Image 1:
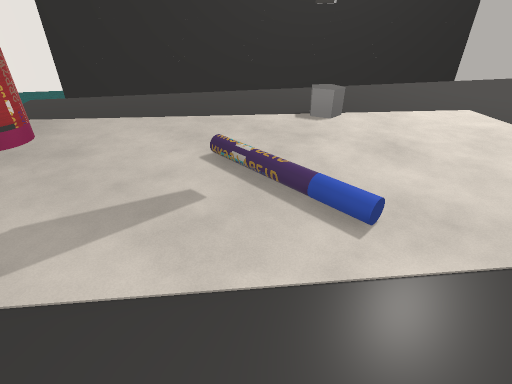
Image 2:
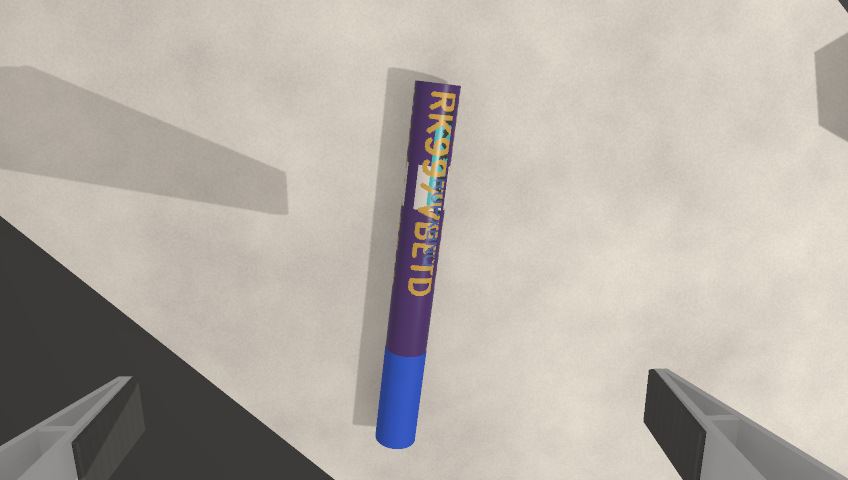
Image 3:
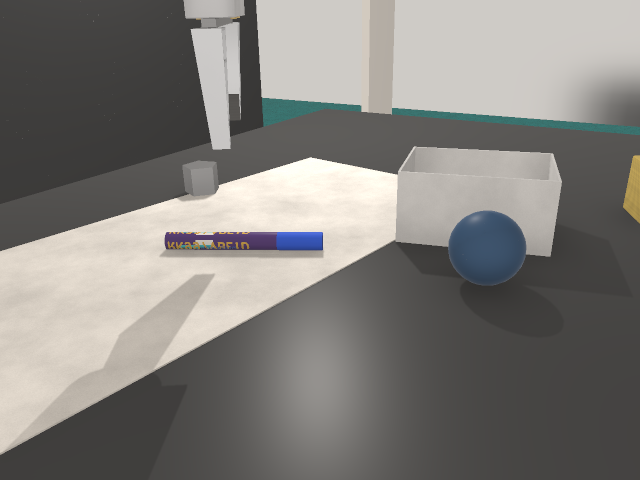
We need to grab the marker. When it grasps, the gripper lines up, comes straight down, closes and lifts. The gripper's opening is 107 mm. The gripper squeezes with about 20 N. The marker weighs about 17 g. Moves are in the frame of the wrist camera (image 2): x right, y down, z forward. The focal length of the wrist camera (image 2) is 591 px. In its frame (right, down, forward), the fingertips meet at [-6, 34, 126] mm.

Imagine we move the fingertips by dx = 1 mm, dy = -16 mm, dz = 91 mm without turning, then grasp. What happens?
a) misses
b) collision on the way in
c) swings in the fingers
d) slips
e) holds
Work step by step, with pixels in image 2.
Open fingertips: [264, 289] and [556, 285]
Their height above the table: 14 mm
Way in: clear.
The fingers overlap it by 2 mm from their tips.
They meet a corner or a slope.
That's too steep for friction to hold.
Answer: d

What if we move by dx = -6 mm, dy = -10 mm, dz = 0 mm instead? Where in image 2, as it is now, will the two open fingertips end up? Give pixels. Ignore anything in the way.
[113, 357] and [617, 350]

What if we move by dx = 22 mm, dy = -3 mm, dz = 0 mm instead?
[246, 389] and [748, 382]

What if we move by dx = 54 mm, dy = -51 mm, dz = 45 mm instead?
[403, 183] and [772, 180]

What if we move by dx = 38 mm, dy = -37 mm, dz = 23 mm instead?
[340, 230] and [762, 226]

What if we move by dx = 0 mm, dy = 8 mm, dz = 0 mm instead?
[142, 438] and [645, 430]

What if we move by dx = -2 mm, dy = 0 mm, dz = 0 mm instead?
[130, 403] and [634, 395]

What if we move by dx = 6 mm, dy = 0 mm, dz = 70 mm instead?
[261, 344] and [585, 340]

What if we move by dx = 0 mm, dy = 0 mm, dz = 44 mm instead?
[216, 360] and [588, 355]
